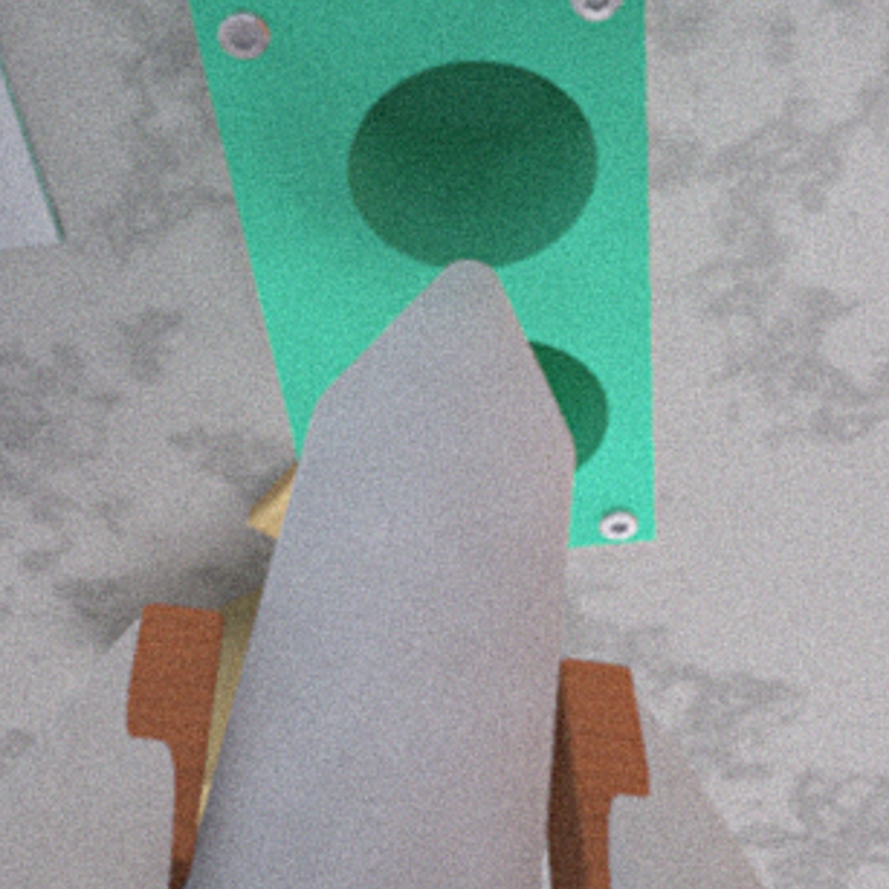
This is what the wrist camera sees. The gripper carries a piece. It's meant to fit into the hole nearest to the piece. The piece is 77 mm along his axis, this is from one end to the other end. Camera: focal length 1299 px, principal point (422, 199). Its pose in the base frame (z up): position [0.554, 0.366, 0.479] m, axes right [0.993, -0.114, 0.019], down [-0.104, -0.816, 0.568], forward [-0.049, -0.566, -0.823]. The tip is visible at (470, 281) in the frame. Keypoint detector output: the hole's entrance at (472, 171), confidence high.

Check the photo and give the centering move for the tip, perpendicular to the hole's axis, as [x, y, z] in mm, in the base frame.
[1.7, 11.9, 0.0]

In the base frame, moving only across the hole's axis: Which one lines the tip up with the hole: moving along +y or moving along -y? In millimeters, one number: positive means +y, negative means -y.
11.9

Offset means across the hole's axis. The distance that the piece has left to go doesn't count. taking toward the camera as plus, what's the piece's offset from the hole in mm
-12.0 mm

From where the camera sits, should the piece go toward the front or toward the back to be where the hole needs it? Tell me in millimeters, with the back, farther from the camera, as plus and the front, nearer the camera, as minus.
-12.0 mm

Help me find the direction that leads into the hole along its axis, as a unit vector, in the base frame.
[0.00, 0.00, -1.00]

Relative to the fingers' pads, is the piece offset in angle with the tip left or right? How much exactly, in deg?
8 degrees right

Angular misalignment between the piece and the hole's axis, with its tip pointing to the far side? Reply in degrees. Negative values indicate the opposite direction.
-5

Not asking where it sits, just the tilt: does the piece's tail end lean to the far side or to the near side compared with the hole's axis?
Far side

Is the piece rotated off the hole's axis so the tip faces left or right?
Right

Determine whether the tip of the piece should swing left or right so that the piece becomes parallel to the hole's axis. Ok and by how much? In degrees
10 degrees left

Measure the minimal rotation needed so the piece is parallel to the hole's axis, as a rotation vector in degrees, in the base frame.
[-5, 10, 0]

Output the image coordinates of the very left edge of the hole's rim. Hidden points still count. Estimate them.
(348, 182)

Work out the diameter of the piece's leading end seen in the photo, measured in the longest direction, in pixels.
58

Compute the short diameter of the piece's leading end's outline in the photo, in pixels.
41

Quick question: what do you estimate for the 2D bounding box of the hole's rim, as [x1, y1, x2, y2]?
[347, 60, 597, 270]

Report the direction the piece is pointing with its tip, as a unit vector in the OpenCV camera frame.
[0.15, -0.65, 0.75]

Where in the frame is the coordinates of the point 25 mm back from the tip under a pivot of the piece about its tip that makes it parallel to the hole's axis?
(482, 429)

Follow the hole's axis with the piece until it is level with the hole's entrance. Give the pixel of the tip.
(468, 252)

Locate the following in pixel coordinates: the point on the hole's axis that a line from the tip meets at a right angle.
(475, 199)
